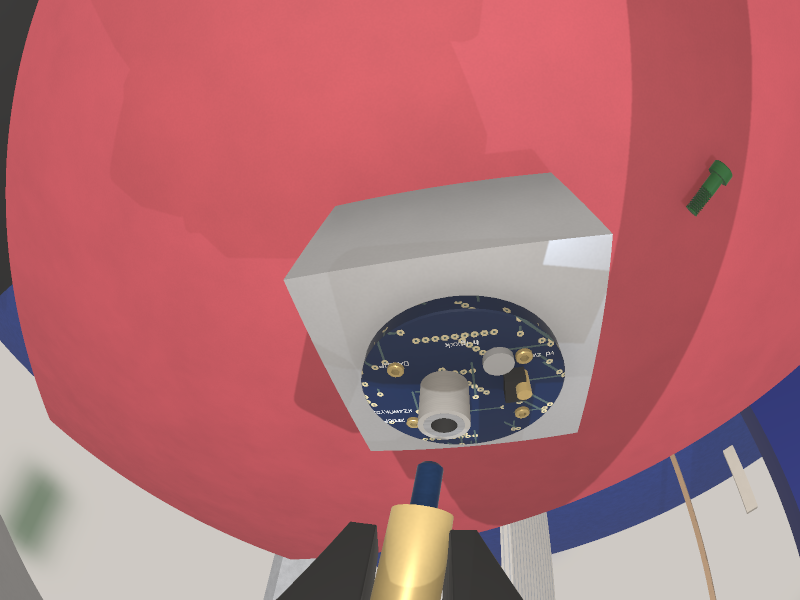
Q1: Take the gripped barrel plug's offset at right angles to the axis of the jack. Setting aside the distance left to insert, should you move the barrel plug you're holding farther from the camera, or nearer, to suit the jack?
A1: Farther
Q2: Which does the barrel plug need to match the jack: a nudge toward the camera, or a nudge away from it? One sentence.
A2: It needs a nudge away from the camera.
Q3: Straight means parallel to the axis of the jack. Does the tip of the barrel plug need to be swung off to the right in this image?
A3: No.
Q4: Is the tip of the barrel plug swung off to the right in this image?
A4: Yes.
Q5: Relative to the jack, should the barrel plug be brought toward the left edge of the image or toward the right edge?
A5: It should be brought toward the right edge.
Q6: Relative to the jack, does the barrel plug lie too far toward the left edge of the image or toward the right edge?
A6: It lies too far toward the left edge.
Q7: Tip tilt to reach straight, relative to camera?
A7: 5° away from the camera.
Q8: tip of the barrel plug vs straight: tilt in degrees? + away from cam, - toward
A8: -5°
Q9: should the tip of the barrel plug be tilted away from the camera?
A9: yes
